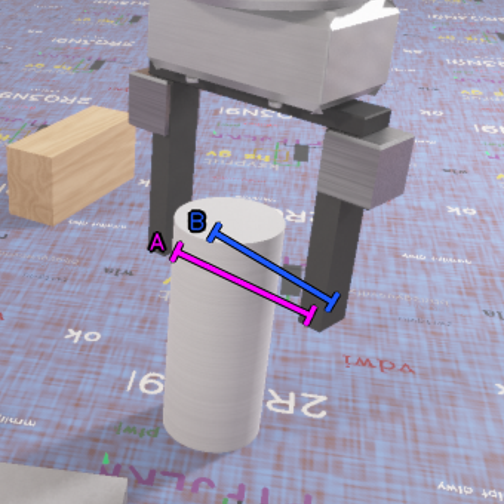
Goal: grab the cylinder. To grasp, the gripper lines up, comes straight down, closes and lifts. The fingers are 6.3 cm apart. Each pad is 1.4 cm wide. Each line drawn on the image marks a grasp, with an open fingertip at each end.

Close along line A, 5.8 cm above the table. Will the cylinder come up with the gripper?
Yes
